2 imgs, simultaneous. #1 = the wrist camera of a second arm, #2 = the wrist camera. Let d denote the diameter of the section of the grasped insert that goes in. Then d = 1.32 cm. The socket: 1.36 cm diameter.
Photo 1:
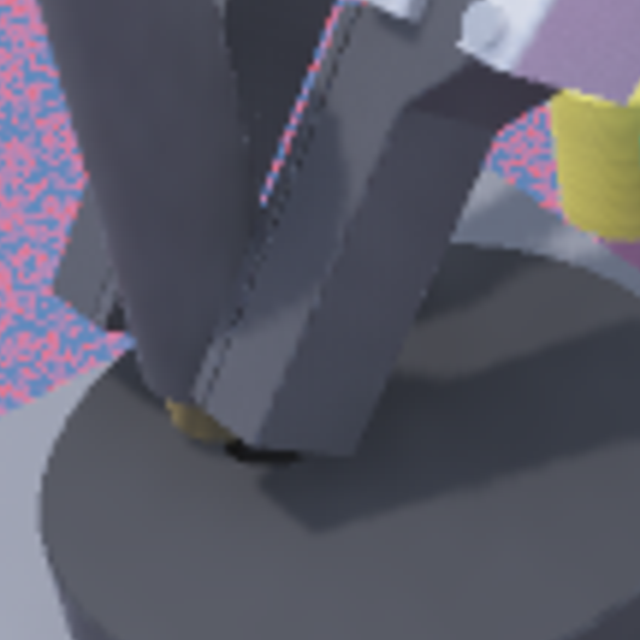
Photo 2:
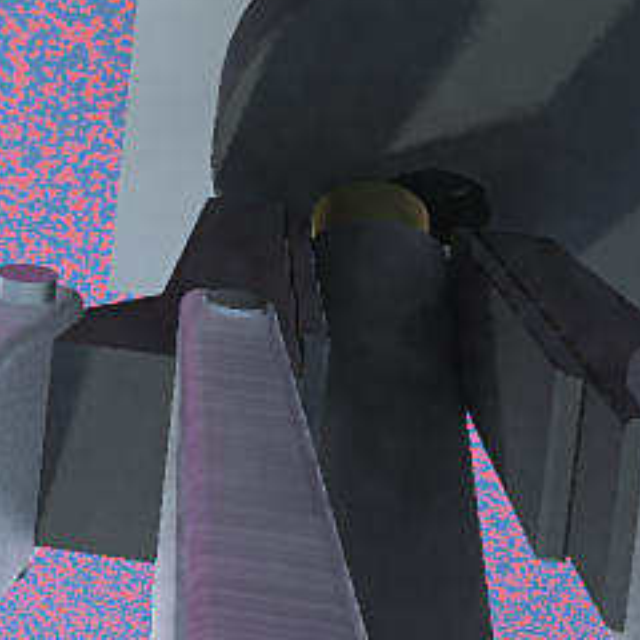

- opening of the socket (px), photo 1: (279, 424)
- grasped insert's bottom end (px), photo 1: (229, 401)
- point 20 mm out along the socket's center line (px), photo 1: (246, 277)
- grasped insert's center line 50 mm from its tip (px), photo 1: (132, 20)
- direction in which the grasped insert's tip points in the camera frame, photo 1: [0.11, 0.75, 0.65]
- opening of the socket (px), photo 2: (431, 209)
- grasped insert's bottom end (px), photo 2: (369, 215)
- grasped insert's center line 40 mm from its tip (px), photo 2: (390, 577)
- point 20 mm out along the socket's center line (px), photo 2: (442, 363)
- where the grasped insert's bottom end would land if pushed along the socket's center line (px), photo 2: (369, 212)
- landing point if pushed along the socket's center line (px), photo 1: (230, 405)

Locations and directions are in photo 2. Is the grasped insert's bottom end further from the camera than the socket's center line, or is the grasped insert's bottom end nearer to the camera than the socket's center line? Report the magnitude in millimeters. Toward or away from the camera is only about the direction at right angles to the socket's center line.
further, 0.4 mm

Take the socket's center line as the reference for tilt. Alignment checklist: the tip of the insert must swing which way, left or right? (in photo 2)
right

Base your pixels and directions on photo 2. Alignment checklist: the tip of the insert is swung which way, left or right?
left

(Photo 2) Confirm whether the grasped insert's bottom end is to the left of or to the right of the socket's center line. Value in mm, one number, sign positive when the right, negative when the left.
-7.0

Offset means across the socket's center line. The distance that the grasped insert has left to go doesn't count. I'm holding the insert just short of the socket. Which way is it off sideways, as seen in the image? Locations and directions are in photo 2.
Left.

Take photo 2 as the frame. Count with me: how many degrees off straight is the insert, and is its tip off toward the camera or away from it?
2 degrees, toward the camera.

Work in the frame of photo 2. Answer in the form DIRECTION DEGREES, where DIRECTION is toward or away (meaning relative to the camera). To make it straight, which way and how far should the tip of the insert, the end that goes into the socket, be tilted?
away 2
